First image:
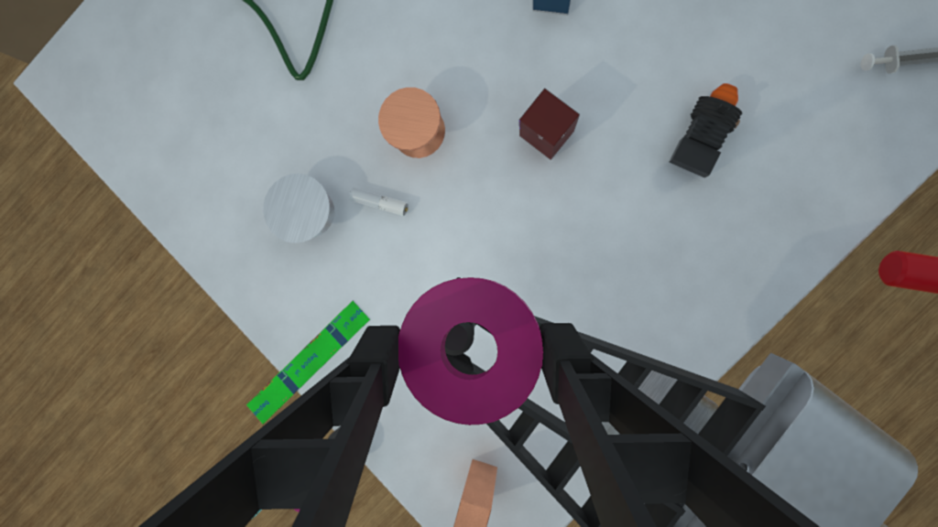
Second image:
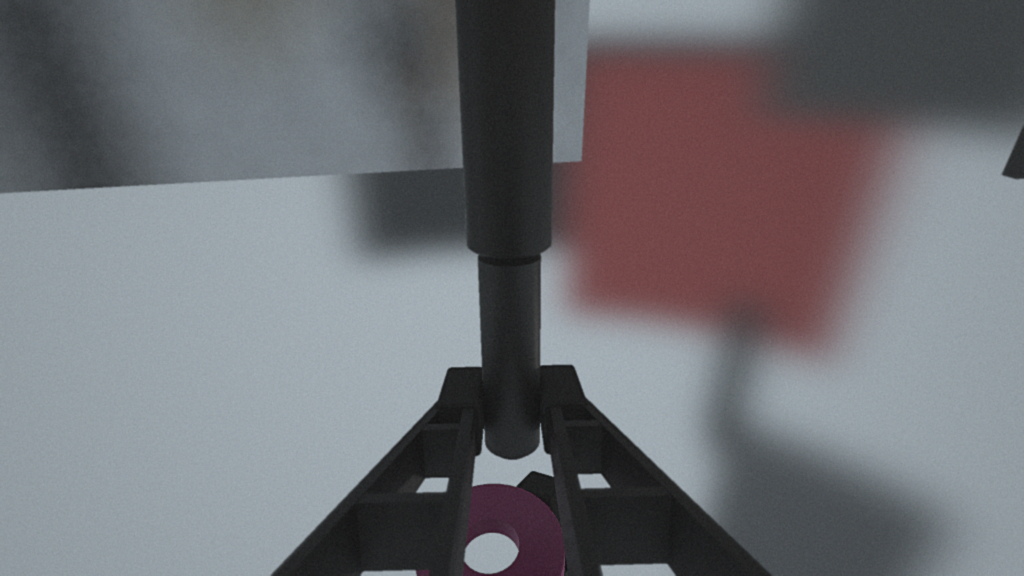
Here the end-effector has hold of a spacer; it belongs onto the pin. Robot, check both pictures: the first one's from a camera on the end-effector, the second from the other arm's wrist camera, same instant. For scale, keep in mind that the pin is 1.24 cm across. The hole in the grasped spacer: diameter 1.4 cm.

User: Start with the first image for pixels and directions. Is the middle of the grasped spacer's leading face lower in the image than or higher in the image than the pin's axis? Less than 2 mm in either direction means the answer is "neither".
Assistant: higher
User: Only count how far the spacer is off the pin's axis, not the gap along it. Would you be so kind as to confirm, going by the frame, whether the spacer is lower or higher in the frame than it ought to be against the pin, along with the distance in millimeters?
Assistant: Higher, 2.8 mm
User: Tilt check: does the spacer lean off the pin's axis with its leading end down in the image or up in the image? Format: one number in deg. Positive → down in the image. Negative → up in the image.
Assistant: 3.9
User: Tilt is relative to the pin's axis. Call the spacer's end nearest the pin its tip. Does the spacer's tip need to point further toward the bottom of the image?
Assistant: No
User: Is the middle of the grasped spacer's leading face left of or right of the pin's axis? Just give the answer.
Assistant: right
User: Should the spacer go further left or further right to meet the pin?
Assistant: left
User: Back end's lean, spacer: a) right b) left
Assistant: b
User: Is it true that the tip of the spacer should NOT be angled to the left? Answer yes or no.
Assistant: no
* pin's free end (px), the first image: [454, 337]
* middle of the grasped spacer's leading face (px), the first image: [471, 347]
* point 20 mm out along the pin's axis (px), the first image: [450, 352]
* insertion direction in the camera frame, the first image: [0.02, -0.04, 1.00]
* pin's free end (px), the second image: [512, 447]
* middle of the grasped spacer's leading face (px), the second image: [490, 544]
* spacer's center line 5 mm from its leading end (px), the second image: [490, 557]
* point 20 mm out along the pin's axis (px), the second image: [513, 515]
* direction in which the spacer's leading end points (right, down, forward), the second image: [-0.02, -0.88, -0.48]
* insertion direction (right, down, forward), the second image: [-0.01, -0.93, -0.36]
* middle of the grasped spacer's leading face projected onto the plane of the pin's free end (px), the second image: [486, 457]
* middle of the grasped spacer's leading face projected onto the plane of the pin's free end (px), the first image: [473, 328]
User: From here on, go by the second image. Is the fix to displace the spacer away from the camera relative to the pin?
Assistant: Yes
